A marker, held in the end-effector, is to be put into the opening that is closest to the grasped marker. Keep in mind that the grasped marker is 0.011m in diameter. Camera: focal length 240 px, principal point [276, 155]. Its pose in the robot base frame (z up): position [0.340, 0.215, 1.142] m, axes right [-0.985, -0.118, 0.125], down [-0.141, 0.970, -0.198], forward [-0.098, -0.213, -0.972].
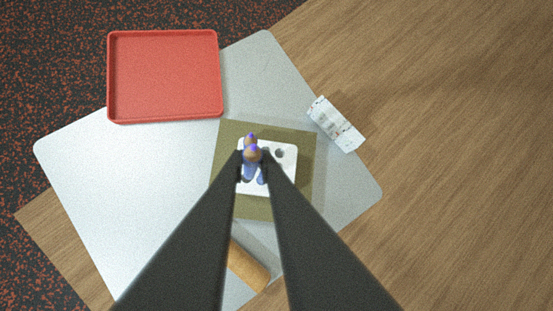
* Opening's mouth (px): [246, 178]
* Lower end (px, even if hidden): [249, 175]
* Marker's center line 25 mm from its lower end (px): [249, 172]
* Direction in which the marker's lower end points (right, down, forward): [-0.13, 0.18, 0.97]
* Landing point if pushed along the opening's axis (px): [248, 178]

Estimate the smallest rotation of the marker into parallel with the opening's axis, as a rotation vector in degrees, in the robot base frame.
[1, 0, 0]

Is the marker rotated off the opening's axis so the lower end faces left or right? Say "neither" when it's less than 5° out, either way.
neither

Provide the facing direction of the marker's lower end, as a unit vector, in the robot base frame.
[0.00, -0.02, -1.00]
